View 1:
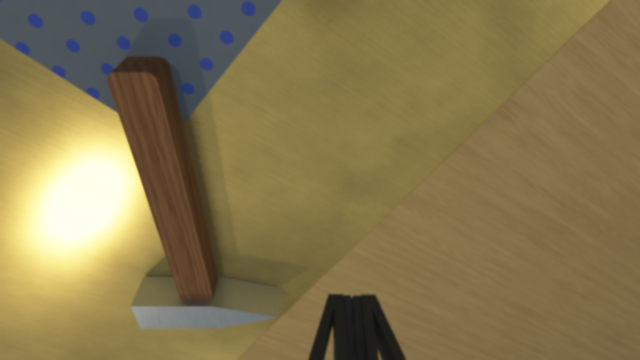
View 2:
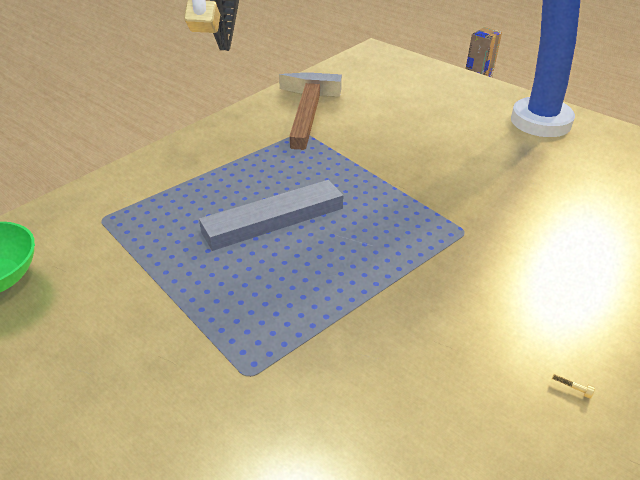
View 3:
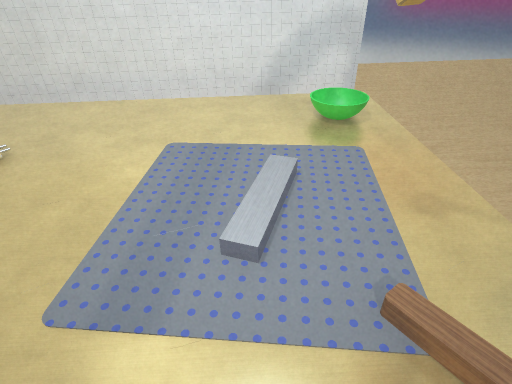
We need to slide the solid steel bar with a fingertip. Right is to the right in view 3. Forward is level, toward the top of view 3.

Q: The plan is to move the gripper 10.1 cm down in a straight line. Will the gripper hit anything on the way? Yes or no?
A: No
